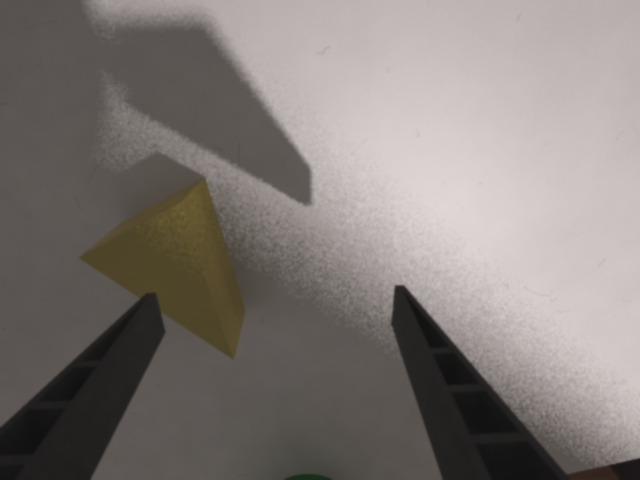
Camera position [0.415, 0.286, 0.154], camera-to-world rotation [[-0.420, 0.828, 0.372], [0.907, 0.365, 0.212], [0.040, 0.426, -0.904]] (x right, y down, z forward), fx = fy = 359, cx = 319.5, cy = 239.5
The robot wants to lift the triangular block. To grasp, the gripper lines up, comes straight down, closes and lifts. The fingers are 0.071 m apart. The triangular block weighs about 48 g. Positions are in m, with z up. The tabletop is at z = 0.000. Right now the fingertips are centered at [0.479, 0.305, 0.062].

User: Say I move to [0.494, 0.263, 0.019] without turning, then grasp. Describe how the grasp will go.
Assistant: It's held firmly, and lifts cleanly.

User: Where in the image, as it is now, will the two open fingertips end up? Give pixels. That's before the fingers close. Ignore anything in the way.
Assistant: [86, 241] and [262, 237]

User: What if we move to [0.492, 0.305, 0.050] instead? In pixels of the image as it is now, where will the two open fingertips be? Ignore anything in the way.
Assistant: [165, 317] and [366, 311]

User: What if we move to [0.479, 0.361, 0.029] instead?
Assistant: [322, 307] and [488, 302]
